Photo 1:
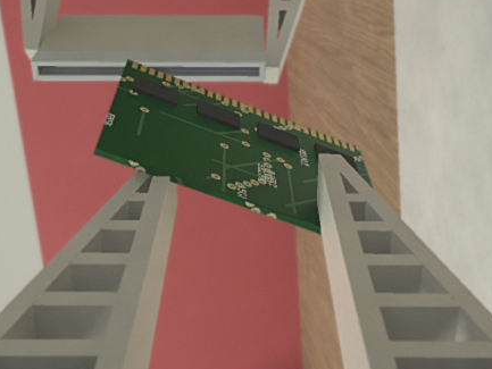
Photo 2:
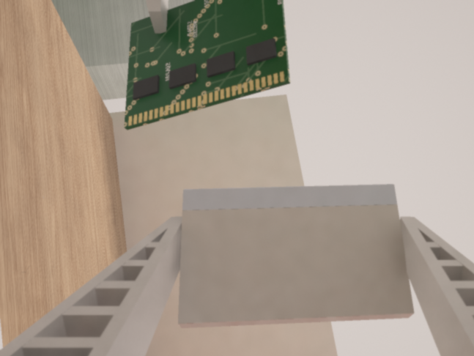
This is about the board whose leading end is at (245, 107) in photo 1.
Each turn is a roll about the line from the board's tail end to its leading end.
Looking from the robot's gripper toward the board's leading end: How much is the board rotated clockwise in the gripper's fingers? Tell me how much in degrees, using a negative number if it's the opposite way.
23
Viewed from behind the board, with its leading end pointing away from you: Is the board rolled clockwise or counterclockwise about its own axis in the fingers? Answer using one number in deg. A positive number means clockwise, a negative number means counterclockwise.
23
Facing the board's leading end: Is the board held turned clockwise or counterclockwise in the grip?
counterclockwise
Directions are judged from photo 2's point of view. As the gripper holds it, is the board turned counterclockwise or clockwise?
counterclockwise
